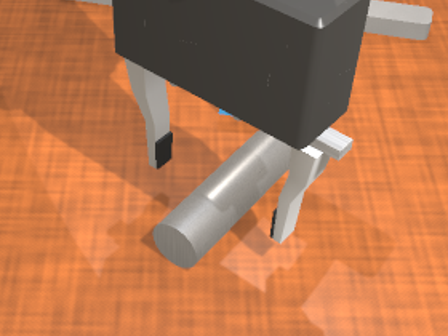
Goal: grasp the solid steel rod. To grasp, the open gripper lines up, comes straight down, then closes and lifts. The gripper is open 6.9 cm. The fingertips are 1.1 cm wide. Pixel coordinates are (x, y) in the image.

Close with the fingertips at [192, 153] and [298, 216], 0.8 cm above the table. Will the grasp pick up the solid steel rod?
Yes.
